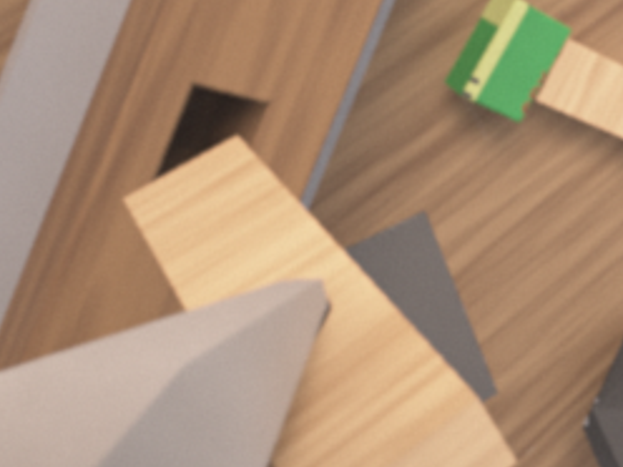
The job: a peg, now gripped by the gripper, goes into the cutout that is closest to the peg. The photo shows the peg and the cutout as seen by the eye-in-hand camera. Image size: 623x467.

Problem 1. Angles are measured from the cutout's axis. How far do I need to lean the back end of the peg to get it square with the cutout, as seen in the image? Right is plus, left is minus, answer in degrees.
-4°

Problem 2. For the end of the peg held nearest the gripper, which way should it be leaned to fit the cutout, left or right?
left

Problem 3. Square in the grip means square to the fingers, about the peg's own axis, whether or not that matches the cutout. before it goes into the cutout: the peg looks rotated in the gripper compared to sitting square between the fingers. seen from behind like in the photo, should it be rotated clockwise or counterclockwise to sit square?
clockwise

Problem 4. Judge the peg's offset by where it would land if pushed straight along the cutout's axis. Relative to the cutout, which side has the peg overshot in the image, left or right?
Left

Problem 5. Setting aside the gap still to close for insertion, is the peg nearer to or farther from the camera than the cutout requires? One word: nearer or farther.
nearer

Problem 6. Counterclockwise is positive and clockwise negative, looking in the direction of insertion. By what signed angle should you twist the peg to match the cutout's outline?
+42°

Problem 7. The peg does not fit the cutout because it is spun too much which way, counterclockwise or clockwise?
clockwise

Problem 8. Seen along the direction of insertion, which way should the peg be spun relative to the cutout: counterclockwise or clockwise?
It should be spun counterclockwise.
